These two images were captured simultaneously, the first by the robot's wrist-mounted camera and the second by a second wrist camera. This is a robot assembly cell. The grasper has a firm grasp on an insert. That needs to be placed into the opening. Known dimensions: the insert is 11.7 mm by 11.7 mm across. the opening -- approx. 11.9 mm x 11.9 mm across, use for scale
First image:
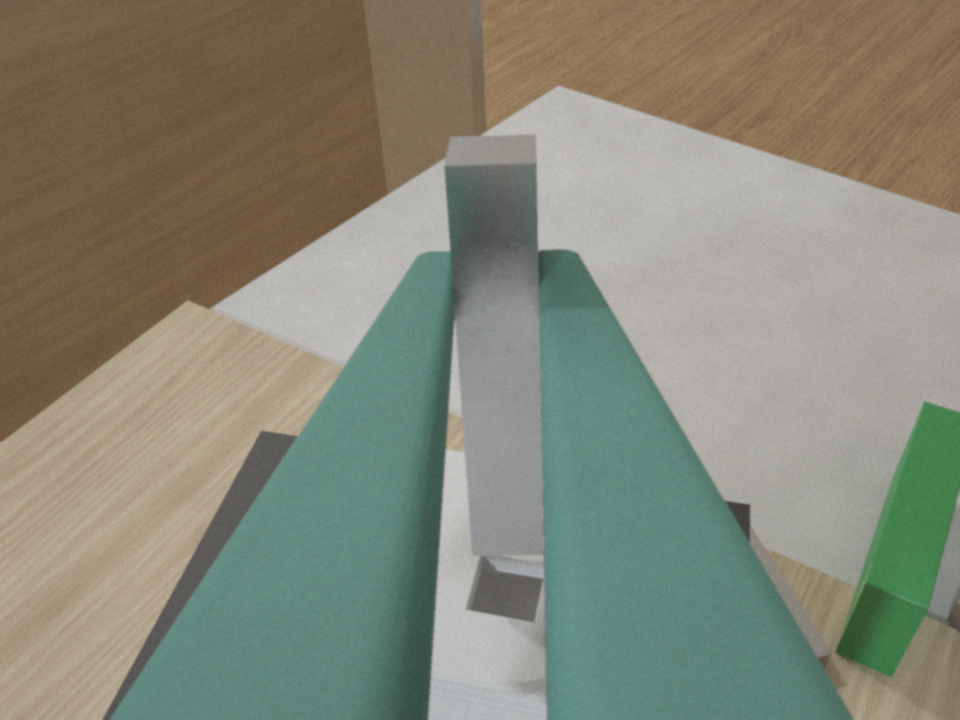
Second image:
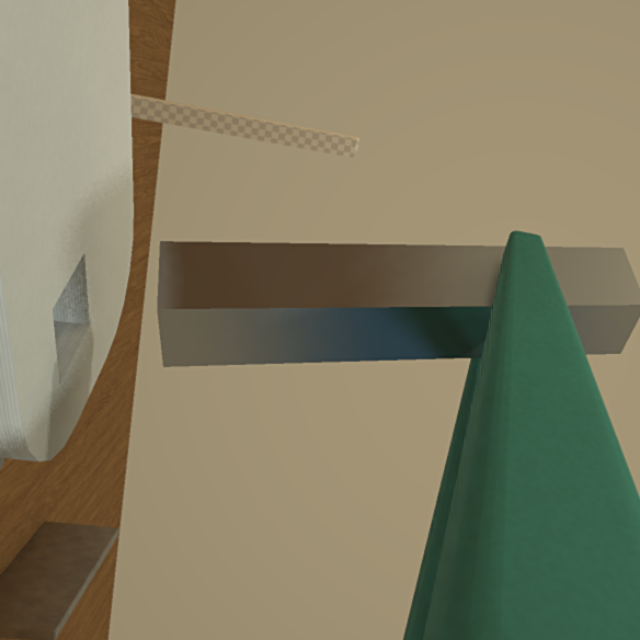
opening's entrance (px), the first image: x=506, y=586
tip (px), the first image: x=508, y=531
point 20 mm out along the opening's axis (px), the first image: x=504, y=514
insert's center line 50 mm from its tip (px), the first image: x=496, y=262
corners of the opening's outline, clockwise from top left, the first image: x=480, y=552, x=546, y=563, x=534, y=622, x=464, y=609
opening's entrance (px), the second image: x=72, y=317
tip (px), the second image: x=161, y=304
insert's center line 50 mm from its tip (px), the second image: x=523, y=301
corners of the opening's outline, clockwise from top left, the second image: x=84, y=252, x=89, y=325, x=59, y=384, x=52, y=309
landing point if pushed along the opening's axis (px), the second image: x=83, y=293
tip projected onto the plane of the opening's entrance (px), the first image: x=509, y=564
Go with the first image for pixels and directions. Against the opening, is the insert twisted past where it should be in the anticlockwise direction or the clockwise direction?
anticlockwise
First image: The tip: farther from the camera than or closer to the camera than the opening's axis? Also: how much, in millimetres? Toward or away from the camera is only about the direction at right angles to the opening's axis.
farther, 5 mm
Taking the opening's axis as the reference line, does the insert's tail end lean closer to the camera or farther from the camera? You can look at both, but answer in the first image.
farther
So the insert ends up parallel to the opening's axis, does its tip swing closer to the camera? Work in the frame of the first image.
no
